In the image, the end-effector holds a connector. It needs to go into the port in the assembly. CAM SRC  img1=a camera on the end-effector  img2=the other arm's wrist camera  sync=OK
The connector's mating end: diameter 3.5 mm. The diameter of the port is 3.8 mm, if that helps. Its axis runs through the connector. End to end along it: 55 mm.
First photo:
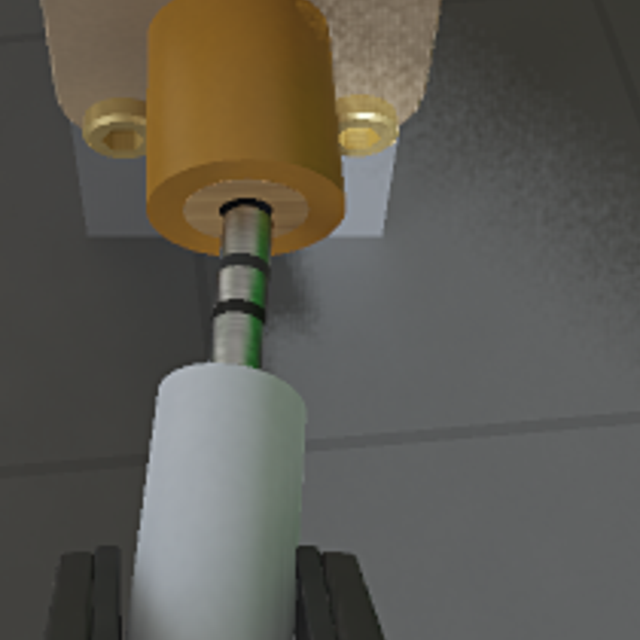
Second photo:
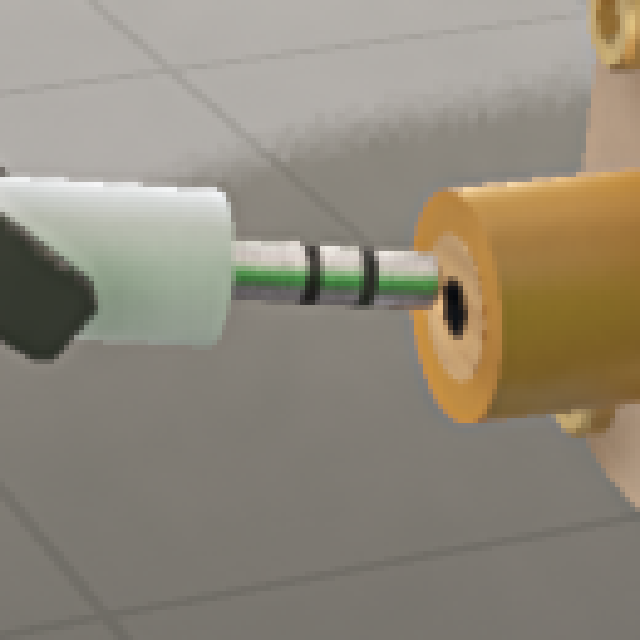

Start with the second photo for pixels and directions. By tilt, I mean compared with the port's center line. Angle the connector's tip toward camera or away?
away
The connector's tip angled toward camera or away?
toward
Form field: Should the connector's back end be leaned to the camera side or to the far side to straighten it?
The back end should be leaned 3° to the camera side.
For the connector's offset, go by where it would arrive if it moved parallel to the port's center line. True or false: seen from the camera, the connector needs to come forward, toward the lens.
False
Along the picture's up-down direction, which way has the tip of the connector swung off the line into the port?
Downward
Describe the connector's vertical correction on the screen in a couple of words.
Move it down
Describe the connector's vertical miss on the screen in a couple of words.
Too far up
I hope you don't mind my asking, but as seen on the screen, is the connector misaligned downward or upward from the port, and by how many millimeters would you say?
Upward, 1.6 mm
